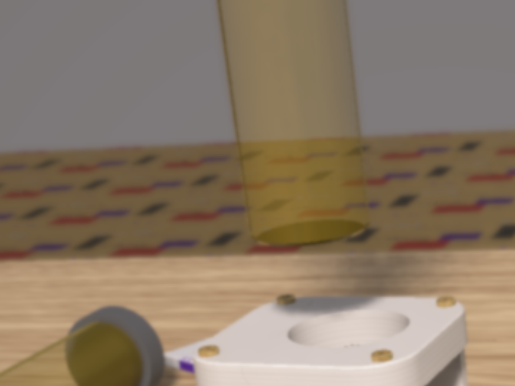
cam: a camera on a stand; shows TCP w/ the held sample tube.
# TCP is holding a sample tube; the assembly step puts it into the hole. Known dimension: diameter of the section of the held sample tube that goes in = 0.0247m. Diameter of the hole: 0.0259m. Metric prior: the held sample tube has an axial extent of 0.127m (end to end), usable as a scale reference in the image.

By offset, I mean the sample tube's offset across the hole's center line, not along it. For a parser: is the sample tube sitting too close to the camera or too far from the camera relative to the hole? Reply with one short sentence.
It is too close to the camera.
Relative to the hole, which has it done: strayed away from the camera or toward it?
toward
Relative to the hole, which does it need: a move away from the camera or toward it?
away
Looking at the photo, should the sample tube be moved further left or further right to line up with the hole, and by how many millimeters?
Further right, 5 mm
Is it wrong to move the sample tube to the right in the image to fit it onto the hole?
No
